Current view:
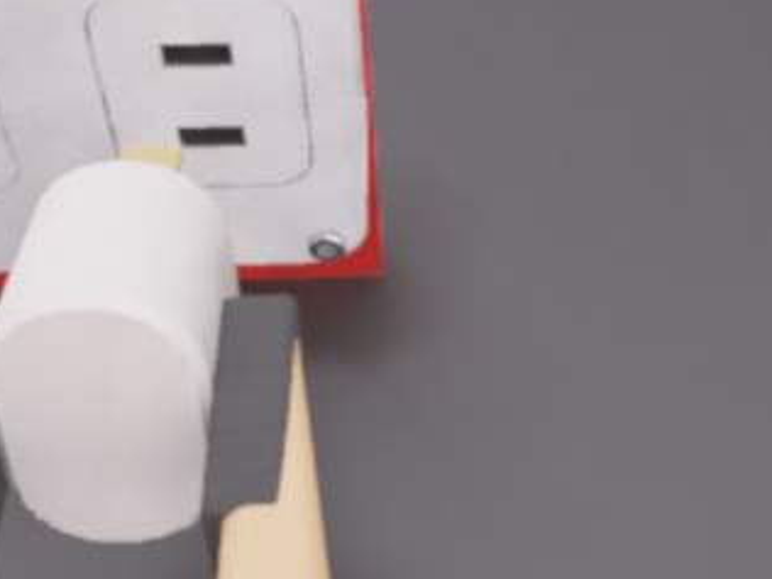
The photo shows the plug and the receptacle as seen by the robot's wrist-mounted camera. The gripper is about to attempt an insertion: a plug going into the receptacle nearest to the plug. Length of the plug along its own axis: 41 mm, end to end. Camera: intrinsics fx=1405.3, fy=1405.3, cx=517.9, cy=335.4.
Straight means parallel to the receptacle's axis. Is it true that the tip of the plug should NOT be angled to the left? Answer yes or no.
no
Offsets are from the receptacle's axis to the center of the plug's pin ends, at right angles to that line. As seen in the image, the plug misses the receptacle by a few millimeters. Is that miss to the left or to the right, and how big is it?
To the left, 3 mm
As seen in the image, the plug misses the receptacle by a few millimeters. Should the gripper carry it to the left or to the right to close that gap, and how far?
To the right, 3 mm
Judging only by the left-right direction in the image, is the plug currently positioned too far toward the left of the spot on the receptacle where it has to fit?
Yes
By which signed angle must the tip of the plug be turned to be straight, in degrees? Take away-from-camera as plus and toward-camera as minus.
-14°
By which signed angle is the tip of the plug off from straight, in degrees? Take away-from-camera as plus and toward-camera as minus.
+14°
